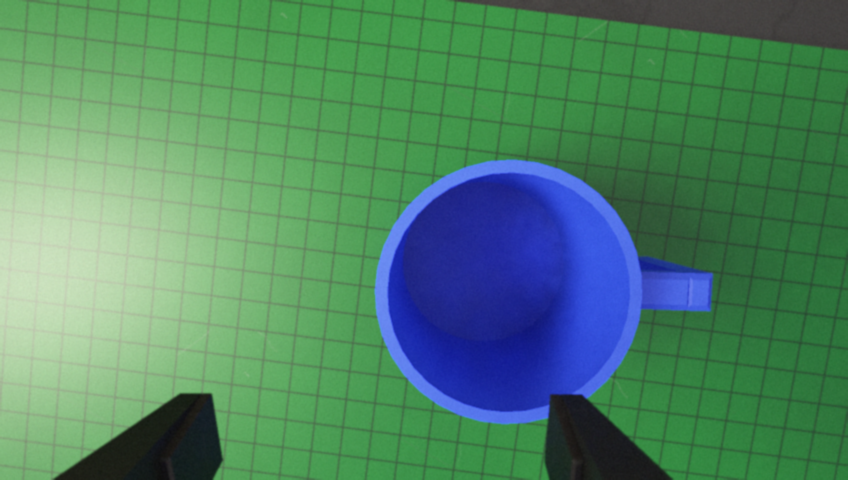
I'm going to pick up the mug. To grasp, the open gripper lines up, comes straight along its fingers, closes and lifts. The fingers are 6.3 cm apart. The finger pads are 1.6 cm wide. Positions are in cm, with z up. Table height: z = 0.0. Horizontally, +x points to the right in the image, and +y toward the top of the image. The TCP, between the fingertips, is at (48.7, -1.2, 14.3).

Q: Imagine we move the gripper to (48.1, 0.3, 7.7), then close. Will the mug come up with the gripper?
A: Yes

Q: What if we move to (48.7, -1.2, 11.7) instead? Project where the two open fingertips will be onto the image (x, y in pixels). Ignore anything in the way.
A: (261, 378) and (523, 379)

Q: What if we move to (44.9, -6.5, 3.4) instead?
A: (238, 439) and (393, 440)

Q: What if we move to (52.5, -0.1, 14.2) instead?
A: (418, 369) and (749, 370)
